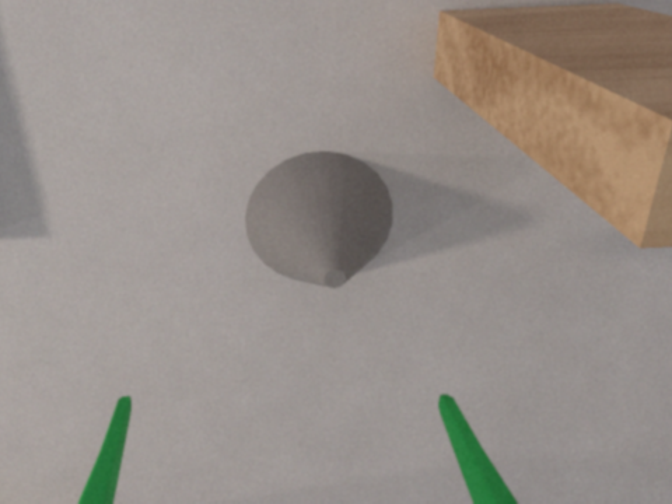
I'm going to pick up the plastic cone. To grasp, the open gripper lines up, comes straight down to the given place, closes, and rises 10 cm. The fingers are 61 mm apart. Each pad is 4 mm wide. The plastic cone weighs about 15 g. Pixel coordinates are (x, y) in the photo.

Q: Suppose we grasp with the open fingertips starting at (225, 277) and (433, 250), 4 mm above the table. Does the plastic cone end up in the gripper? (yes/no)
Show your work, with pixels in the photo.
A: Way in: clear.
The fingers overlap it by 13 mm from their tips.
They meet a corner or a slope.
That's too steep for friction to hold.
Answer: no
